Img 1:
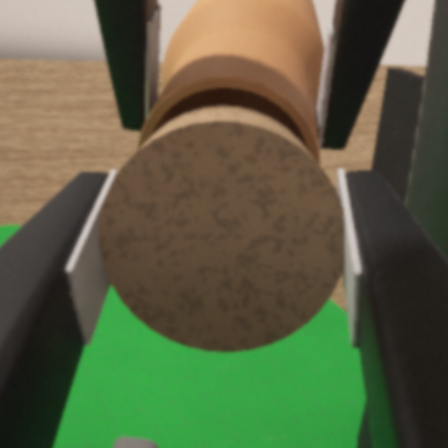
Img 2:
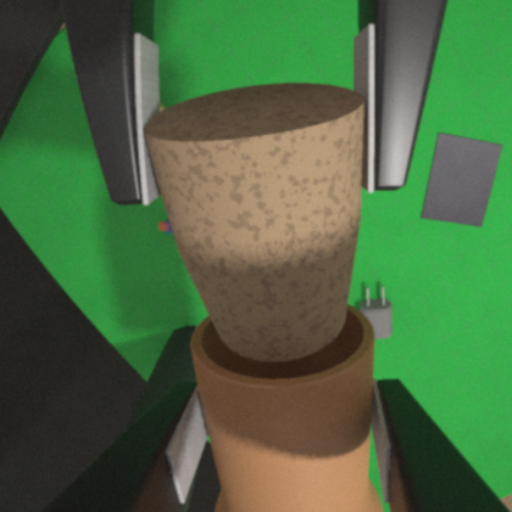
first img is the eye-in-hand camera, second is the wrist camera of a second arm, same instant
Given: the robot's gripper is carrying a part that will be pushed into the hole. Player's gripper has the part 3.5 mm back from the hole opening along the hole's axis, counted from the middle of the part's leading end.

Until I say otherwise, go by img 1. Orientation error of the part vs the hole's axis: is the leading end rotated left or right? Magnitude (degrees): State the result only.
Left, 2°
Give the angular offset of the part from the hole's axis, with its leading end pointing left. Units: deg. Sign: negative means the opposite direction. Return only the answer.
2
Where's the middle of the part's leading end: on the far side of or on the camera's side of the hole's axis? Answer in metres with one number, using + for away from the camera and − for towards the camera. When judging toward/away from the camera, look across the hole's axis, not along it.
-0.0002
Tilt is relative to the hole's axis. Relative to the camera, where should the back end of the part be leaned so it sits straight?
Away from the camera
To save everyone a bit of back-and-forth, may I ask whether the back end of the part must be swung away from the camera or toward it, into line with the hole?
Away
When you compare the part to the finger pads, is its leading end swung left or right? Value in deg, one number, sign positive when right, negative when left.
-4
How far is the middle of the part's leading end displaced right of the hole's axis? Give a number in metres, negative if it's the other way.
0.0000
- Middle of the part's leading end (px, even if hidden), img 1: [226, 172]
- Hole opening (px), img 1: [227, 165]
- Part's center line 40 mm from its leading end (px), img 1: [222, 243]
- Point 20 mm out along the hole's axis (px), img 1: [218, 214]
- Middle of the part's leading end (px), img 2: [281, 315]
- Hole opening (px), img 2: [282, 331]
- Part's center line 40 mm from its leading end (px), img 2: [252, 105]
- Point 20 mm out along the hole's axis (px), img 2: [276, 232]
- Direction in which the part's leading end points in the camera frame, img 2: [0.03, 0.81, 0.59]
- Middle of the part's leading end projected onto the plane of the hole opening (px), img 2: [282, 331]
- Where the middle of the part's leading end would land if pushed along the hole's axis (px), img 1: [227, 164]
